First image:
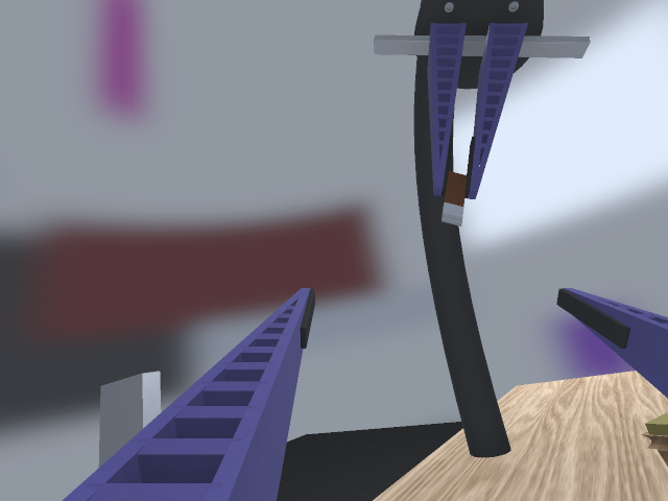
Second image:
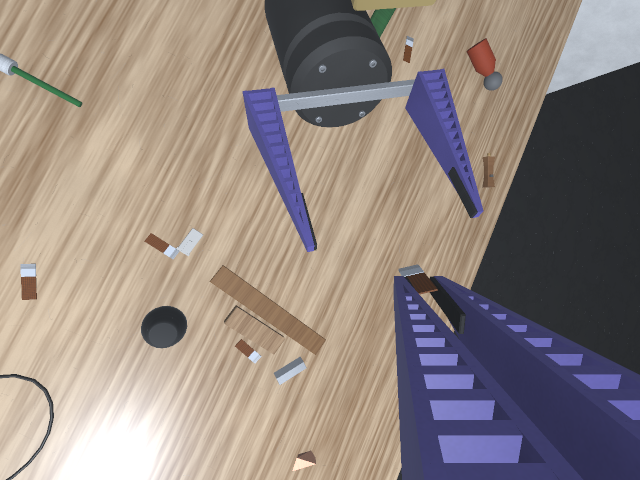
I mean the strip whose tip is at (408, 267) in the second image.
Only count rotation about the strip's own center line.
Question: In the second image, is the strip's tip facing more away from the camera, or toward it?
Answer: Away

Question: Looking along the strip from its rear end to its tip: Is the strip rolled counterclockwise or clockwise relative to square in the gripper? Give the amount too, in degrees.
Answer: 14° counterclockwise

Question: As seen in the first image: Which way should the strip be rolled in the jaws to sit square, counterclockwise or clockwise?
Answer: Counterclockwise

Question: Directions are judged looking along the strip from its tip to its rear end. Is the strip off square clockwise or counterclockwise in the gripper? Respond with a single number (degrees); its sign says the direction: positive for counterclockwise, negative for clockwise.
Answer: -14

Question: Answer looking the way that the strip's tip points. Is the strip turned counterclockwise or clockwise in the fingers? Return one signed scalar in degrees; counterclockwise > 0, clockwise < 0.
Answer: 14
